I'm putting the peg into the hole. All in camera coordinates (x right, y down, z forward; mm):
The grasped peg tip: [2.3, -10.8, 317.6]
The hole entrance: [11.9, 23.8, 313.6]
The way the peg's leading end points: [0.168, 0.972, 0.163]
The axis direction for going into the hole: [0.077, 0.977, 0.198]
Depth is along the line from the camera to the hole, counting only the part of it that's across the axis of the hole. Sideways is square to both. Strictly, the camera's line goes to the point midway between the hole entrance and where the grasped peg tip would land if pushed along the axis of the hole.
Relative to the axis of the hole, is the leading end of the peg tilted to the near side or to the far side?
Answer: Near side
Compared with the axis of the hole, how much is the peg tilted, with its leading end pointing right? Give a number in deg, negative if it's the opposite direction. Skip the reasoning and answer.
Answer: 5.2
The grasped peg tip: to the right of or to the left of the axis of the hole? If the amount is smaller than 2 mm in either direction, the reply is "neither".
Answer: Left
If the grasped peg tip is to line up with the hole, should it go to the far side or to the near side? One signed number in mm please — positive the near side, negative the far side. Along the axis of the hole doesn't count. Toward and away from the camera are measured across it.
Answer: 10.8
